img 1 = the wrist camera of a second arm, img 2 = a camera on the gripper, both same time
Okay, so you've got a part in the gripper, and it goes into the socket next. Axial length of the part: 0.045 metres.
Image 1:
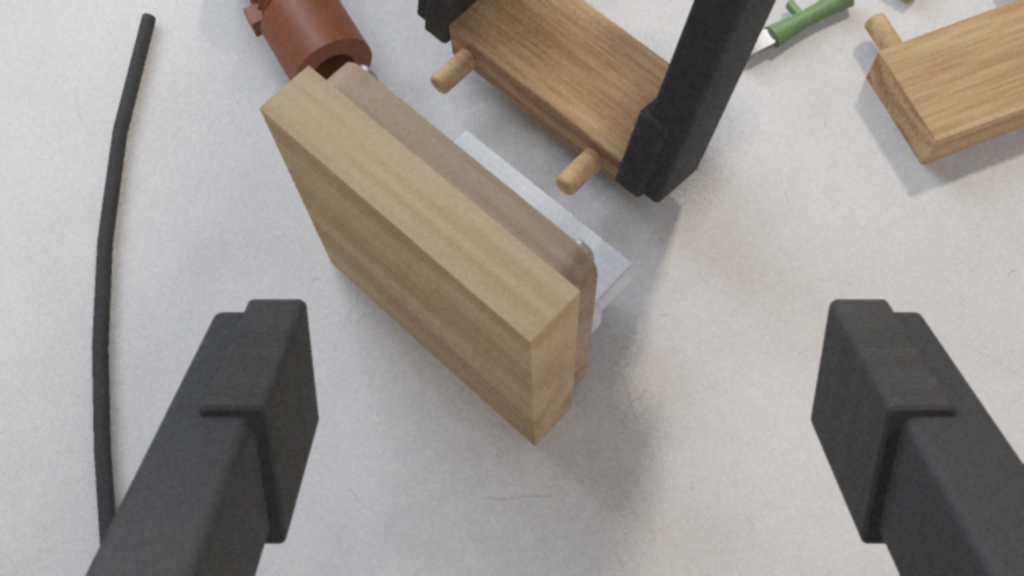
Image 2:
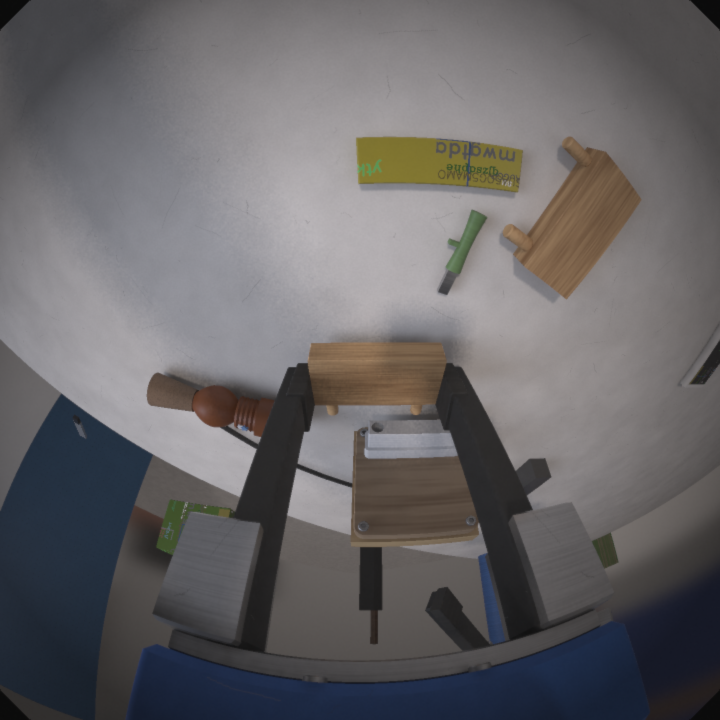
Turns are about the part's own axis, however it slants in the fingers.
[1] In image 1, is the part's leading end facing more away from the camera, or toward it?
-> Toward
